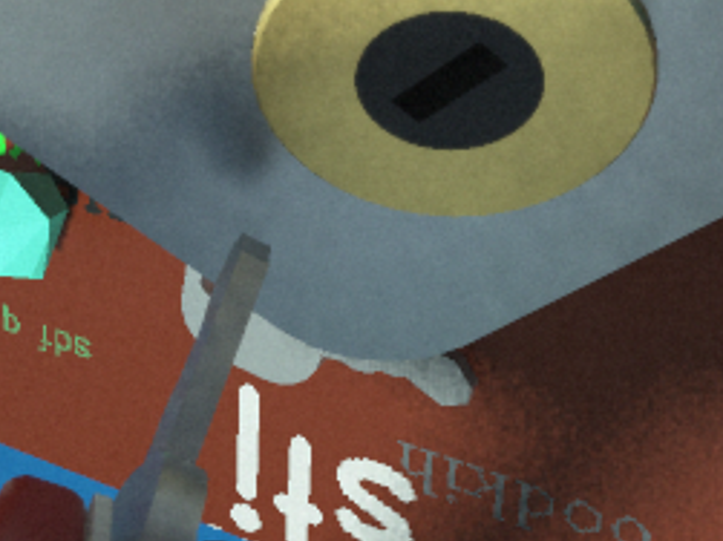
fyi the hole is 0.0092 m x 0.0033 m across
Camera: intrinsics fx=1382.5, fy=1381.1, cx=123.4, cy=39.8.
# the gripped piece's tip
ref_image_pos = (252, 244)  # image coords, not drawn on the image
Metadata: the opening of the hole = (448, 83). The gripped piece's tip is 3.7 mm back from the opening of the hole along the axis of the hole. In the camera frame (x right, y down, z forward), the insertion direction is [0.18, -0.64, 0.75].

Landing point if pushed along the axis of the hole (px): (256, 213)

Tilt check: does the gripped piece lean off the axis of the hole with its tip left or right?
Right

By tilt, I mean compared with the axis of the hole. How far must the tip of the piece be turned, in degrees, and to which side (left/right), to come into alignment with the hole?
12 degrees, left

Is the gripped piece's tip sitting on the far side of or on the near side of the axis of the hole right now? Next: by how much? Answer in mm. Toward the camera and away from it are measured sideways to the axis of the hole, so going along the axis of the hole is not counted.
Far side, 17.1 mm

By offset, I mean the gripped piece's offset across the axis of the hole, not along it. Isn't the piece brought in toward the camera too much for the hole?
No
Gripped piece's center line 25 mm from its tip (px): (146, 520)
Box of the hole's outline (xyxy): [390, 40, 508, 123]

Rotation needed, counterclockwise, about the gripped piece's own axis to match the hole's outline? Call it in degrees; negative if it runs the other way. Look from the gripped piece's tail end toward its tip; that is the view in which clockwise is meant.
-21

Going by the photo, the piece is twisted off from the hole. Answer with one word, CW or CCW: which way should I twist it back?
CW
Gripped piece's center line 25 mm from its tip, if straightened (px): (213, 502)
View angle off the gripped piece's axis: 64°

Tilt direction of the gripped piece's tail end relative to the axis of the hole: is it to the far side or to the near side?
Far side

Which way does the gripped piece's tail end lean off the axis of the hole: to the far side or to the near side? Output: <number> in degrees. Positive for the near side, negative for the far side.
-14
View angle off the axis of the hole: 41°
